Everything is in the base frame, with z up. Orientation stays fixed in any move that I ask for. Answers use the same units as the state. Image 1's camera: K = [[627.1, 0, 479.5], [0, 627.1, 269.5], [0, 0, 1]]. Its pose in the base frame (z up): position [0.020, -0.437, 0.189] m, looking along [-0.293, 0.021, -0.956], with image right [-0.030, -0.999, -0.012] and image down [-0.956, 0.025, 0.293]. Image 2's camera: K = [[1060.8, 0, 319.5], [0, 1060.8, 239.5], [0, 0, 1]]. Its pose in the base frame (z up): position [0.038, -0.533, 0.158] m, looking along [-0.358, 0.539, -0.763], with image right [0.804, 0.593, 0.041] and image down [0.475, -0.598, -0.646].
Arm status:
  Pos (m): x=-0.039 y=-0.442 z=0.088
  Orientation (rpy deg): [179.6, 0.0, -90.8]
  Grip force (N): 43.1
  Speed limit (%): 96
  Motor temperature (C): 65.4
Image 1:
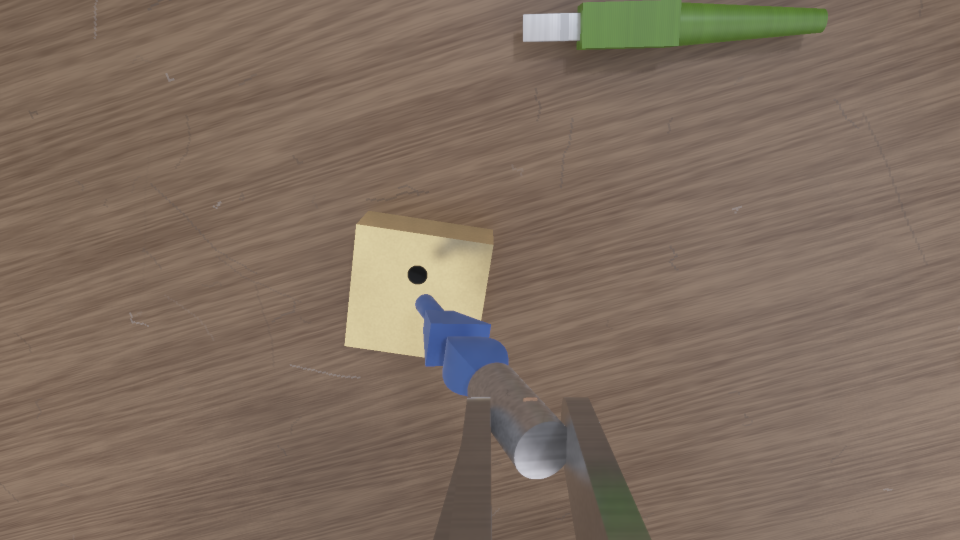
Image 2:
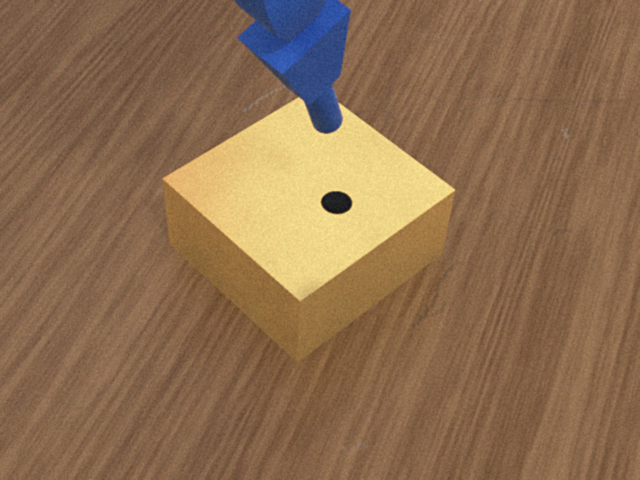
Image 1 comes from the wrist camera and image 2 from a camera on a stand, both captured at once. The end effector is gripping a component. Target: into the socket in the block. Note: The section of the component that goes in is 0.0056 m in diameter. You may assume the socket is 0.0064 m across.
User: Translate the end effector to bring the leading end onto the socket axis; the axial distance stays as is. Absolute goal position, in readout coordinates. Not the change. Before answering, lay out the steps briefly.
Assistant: Now at x=-0.039 y=-0.442 z=0.088
Move by x=0.000 y=0.005 z=0.000
x: -0.039 + 0.000 = -0.039
y: -0.442 + 0.005 = -0.437
z: 0.088 + 0.000 = 0.088
Answer: x=-0.039 y=-0.437 z=0.088
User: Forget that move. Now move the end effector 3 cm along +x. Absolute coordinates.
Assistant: x=-0.009 y=-0.442 z=0.088
